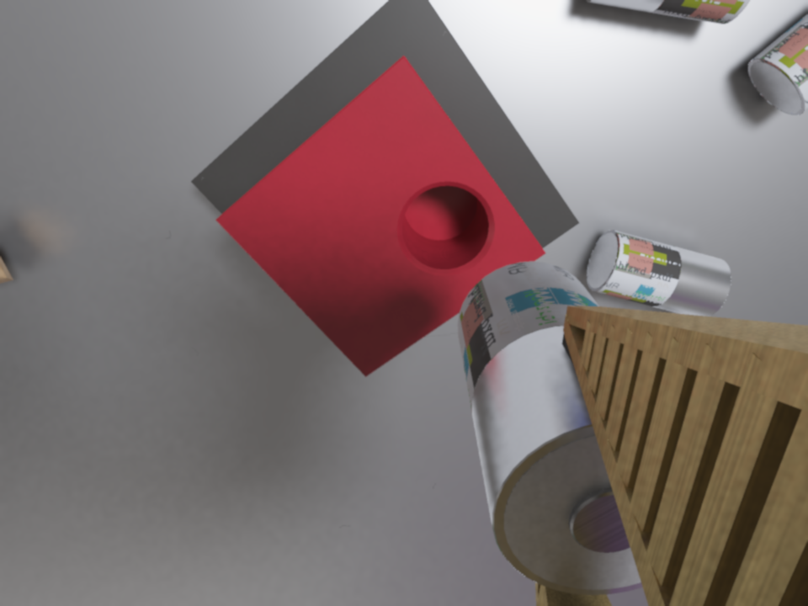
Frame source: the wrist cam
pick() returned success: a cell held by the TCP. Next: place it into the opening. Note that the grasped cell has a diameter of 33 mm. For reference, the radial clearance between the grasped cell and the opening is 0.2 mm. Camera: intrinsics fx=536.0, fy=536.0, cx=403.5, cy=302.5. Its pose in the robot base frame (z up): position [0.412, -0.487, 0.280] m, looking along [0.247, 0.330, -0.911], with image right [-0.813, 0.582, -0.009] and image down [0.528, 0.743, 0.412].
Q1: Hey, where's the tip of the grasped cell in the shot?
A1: (524, 324)

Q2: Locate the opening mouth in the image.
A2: (445, 230)

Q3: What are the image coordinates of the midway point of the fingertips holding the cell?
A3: (563, 426)

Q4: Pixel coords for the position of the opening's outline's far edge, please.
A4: (458, 268)

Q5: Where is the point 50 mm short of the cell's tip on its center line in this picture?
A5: (585, 464)

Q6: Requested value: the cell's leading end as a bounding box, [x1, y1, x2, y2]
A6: [457, 260, 592, 381]

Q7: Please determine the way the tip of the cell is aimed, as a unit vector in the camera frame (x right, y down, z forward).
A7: [0.01, -0.41, 0.91]

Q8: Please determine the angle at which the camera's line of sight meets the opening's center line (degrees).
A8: 17.1°

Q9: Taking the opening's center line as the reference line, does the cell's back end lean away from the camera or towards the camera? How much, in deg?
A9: 0.0°

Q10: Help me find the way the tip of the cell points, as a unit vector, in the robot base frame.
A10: [0.00, 0.00, -1.00]

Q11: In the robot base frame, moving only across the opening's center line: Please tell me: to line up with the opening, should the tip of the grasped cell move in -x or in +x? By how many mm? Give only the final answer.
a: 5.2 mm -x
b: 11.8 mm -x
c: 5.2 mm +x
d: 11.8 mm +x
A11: d

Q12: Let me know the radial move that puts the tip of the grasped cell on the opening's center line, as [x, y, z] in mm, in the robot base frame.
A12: [11.8, -8.0, 0.0]

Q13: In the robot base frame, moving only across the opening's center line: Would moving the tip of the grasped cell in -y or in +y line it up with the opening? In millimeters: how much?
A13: -y, 8.0 mm

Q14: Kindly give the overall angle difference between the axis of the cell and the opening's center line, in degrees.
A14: 0.0°
